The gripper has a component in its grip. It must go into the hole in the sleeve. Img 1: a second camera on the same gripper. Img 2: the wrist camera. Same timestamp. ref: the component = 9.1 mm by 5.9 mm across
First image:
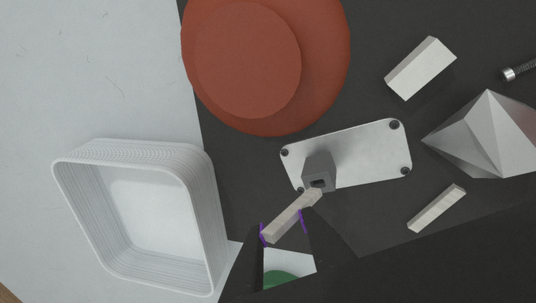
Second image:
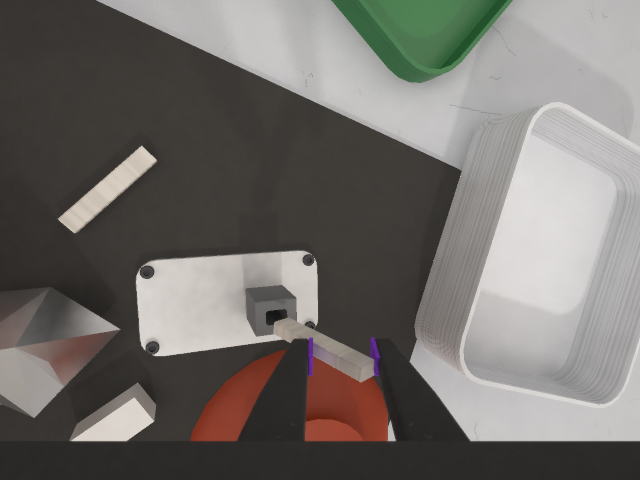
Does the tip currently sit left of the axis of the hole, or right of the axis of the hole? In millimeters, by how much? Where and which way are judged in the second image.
right, 0.1 mm
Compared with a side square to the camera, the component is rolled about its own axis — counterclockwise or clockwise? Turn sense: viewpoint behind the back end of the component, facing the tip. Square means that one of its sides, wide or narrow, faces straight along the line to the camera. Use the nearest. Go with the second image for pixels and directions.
counterclockwise
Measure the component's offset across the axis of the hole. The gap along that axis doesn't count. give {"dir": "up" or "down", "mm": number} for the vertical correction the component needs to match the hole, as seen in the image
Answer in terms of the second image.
{"dir": "up", "mm": 1.0}
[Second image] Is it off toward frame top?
No
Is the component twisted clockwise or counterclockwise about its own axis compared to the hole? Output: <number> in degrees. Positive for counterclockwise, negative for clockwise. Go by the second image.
-2
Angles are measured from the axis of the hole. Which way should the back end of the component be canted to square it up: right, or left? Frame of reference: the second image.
It should be canted left.
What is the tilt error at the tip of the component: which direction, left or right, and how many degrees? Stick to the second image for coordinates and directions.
Left, 26°
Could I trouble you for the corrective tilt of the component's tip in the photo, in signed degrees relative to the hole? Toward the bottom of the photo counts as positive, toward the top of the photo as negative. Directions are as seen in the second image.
+6°
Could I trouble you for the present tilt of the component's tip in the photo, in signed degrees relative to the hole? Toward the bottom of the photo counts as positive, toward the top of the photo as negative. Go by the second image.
-6°
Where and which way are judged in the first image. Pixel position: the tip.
(315, 191)
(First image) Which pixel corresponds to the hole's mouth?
(317, 184)
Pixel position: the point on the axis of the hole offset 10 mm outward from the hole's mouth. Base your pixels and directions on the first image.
(316, 193)
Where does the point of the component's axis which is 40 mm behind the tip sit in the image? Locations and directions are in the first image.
(276, 228)
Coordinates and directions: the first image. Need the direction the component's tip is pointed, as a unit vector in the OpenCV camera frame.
[0.66, -0.42, 0.62]
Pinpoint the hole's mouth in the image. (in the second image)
(276, 317)
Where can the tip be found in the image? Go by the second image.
(281, 325)
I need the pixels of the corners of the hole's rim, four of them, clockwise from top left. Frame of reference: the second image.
(265, 311), (287, 308), (287, 323), (266, 325)
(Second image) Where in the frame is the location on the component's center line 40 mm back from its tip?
(351, 362)
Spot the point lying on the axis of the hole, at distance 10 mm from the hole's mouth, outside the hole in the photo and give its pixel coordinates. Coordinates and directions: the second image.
(281, 323)
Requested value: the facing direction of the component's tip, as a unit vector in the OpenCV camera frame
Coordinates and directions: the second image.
[-0.71, -0.19, 0.68]
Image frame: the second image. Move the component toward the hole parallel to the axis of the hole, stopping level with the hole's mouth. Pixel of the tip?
(276, 319)
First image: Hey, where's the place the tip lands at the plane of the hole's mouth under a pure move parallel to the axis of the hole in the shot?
(317, 183)
